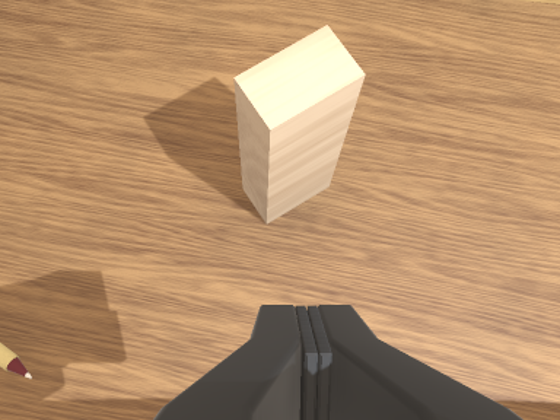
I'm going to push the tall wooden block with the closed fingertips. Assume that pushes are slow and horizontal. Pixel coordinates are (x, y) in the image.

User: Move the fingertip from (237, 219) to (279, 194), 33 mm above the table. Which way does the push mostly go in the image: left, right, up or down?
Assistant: right

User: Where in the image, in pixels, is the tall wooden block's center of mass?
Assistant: (291, 143)

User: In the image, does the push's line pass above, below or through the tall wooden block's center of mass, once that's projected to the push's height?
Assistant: Below it

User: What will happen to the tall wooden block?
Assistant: It slides, and turns counterclockwise by about 20° (seen from above).
